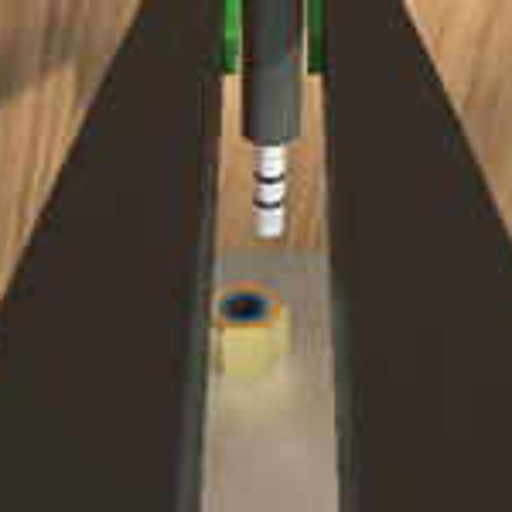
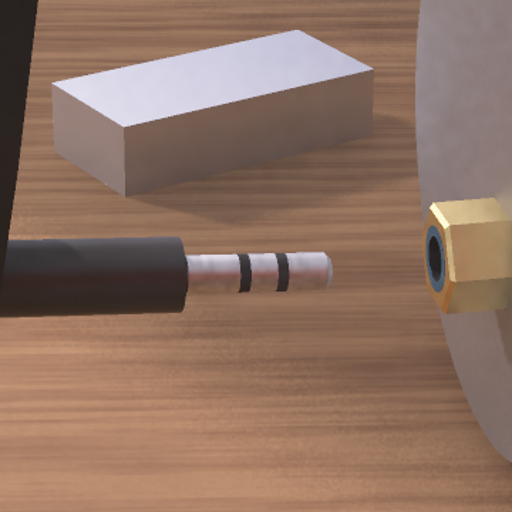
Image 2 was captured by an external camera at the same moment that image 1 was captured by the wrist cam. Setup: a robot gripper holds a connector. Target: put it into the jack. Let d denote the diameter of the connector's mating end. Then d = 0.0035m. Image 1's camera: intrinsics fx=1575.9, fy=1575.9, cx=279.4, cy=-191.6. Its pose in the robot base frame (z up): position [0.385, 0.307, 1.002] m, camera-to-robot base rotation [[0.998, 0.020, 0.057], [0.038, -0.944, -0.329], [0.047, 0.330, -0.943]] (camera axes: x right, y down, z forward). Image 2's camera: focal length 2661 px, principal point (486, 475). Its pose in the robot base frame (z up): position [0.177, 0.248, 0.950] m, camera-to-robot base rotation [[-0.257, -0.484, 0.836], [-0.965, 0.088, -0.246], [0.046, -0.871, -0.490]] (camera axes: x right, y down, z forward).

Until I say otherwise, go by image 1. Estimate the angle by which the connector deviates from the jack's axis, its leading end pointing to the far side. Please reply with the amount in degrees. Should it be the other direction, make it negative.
+3

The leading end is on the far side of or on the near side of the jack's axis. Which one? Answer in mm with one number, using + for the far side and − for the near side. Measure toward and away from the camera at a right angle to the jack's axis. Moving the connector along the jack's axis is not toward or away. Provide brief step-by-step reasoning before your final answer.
Image 1: leading end at (268, 230), jack at (244, 307)
Image 2: leading end at (329, 271), jack at (435, 258)
Let g be the gap along the axis, d the offset away from image 1's camera, and s the offset to the right in image 1
s ≈ 2.9 mm
In image 1 it looks 8.5 mm out along the axis: 0.8 g + 0.6 d - 0.01 s = 8.5
In image 2 it looks 0.3 mm across the axis (down is positive): 0.89 d - 0.46 s = 0.3
Solving: g = 9.3 mm, d = 1.8 mm
So: +1.8

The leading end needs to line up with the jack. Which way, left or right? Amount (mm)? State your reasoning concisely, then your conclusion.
Leading end at (268, 230), jack at (244, 307)
Gap along the axis ≈ 9.3 mm
Pushed straight in, it lands at (268, 297)
Its miss has a component of 24.8 px right
Scale that way ≈ 8.46 px/mm
Offset = 24.8 / 8.46 = 2.9 mm
So: 2.9 mm left
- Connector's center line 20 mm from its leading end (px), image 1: (271, 83)
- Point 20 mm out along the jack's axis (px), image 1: (242, 159)
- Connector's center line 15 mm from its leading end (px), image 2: (168, 275)
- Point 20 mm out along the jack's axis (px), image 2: (222, 277)
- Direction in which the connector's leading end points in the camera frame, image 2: [0.95, -0.05, 0.29]
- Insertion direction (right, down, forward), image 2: [0.95, -0.11, 0.28]
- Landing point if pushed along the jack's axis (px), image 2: (425, 262)

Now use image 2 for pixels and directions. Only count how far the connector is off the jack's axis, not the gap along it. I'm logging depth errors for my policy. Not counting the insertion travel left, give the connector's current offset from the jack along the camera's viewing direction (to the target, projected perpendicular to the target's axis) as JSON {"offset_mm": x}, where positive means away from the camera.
{"offset_mm": 3.4}

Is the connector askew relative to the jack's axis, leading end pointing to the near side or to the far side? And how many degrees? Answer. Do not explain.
1° to the far side
